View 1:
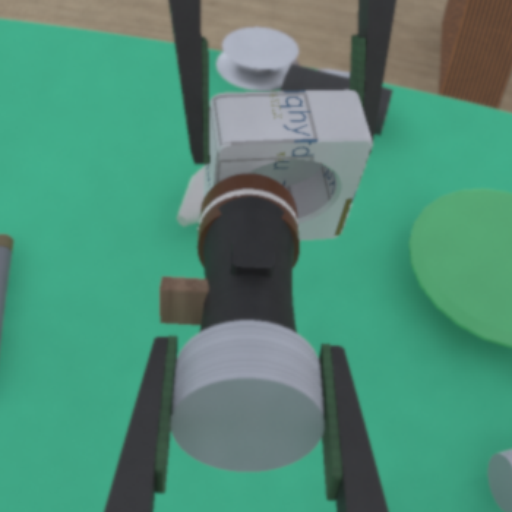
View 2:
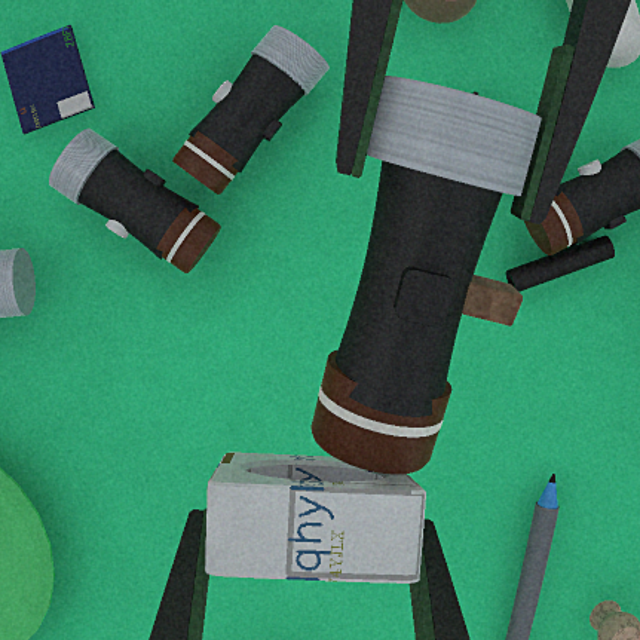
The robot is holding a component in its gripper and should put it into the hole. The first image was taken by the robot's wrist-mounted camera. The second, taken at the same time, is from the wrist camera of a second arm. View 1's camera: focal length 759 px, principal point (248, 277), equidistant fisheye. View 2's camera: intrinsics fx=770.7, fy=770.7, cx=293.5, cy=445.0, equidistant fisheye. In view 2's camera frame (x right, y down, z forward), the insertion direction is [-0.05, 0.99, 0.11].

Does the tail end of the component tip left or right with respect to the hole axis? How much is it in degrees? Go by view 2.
Right, 11°
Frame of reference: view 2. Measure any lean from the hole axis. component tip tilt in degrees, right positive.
-11
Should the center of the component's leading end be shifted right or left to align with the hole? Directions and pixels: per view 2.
Left
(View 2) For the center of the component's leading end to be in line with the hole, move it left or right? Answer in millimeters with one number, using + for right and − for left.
-10
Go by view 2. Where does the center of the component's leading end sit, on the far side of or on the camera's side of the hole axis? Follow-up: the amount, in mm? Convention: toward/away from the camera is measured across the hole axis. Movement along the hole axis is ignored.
Camera's side, 1 mm
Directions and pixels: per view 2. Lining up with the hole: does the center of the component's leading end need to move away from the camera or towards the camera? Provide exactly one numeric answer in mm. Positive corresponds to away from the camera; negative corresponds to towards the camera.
1
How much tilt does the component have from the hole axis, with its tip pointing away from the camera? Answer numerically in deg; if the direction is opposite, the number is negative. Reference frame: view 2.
18
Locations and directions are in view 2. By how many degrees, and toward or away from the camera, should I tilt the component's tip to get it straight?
18 degrees, toward the camera.
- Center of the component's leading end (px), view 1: (248, 211)
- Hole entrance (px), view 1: (285, 195)
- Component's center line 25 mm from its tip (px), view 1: (248, 278)
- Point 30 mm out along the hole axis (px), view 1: (305, 300)
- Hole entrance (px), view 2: (314, 469)
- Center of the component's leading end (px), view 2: (370, 445)
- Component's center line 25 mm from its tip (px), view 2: (404, 321)
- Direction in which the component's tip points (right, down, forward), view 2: [-0.21, 0.88, 0.42]
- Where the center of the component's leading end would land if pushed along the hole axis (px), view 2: (368, 472)
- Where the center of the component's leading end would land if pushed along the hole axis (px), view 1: (245, 193)
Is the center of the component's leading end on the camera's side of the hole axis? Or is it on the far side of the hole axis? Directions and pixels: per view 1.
Camera's side
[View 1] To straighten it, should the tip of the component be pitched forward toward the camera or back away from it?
The tip should be pitched forward toward the camera.
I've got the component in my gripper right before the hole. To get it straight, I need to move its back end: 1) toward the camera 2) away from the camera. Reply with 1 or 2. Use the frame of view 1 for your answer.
2
